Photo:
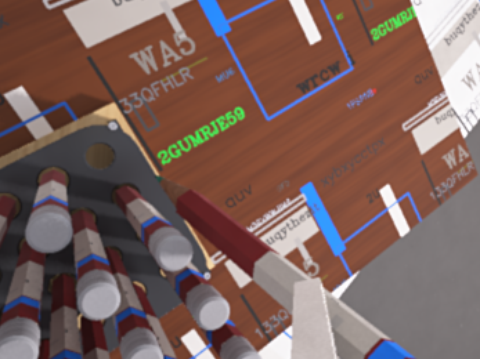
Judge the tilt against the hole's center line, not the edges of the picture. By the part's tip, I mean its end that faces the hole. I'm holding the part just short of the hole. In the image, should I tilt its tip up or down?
Down
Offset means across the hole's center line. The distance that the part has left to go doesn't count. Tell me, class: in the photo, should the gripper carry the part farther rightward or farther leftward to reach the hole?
It should carry it farther leftward.
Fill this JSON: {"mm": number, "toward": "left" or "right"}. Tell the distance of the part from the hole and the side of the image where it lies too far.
{"mm": 14, "toward": "right"}
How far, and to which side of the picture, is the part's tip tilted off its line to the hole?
14.7° to the left
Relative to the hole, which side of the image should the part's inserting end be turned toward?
Right
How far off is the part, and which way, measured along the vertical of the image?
3 mm toward the bottom
